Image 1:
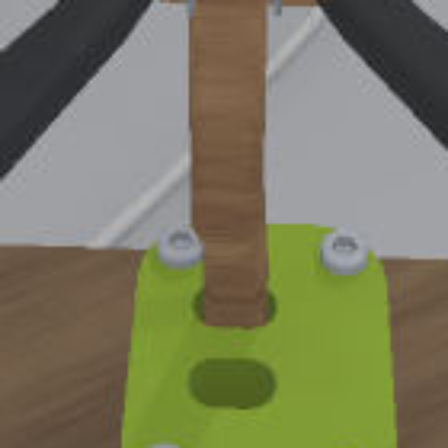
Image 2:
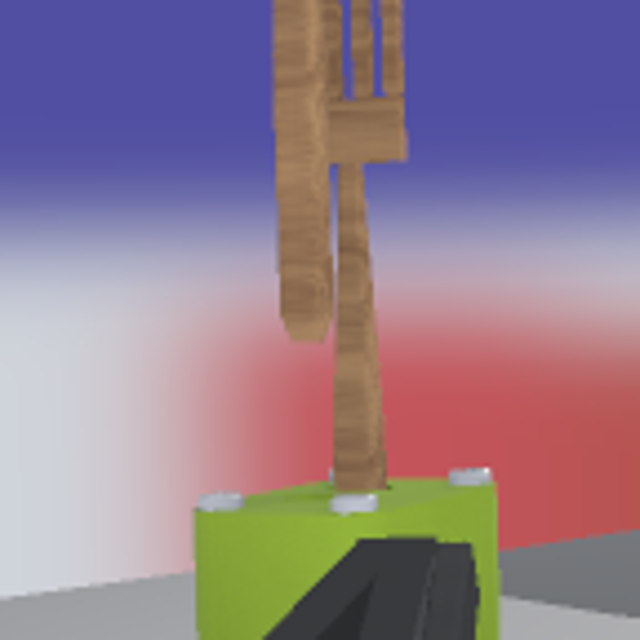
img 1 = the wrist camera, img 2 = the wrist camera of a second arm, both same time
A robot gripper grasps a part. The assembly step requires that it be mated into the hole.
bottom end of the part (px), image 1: [226, 247]
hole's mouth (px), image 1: [232, 383]
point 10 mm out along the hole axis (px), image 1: [232, 327]
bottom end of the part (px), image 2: [307, 341]
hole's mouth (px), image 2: [317, 497]
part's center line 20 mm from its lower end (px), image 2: [303, 208]
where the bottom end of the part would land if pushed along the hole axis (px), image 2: [312, 497]
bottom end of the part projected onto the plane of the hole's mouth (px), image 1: [225, 382]
